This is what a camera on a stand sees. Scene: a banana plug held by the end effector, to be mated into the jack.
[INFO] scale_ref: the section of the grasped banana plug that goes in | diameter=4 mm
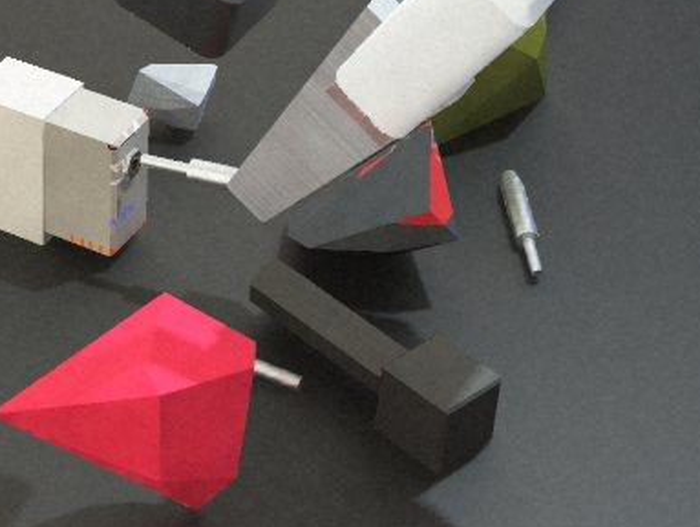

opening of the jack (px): (134, 164)
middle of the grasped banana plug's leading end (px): (140, 159)
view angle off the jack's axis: 66°
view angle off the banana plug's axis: 71°
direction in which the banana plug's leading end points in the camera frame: [-0.91, -0.20, 0.37]
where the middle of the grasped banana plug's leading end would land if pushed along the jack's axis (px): (133, 156)

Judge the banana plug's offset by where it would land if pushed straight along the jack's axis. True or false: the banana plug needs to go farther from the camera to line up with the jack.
True

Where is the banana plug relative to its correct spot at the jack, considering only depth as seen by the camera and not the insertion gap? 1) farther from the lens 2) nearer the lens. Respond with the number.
2

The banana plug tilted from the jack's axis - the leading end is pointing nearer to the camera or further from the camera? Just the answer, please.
nearer

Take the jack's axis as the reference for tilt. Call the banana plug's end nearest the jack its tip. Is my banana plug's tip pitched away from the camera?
No.

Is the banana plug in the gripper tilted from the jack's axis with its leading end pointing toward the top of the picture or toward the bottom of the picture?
down

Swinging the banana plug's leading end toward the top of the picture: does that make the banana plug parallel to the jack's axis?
yes
